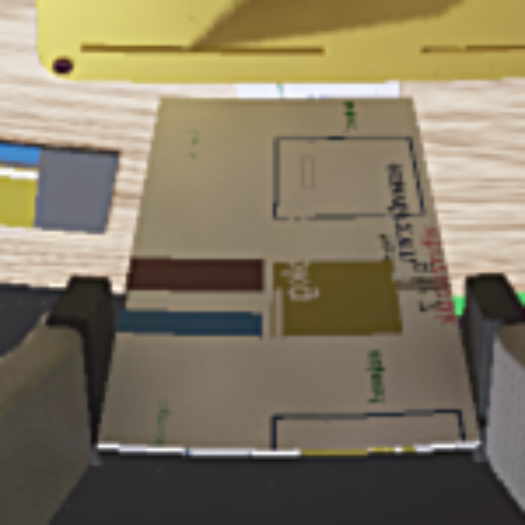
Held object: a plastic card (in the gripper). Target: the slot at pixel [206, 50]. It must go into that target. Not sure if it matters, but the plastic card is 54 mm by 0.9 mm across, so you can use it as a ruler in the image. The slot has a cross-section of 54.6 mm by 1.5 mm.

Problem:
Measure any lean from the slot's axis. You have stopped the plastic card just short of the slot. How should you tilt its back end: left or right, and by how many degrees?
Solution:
Right, 7.5°

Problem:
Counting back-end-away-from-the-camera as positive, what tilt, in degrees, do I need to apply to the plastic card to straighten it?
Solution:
10.1 degrees

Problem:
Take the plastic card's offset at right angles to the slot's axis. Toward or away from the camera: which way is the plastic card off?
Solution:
Away from the camera

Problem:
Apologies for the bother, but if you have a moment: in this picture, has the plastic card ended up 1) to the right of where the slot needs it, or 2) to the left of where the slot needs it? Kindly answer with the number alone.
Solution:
1

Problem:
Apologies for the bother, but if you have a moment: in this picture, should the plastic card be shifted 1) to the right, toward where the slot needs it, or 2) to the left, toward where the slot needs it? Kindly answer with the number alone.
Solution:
2

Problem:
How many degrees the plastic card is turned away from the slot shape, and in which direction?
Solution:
7.8° counterclockwise
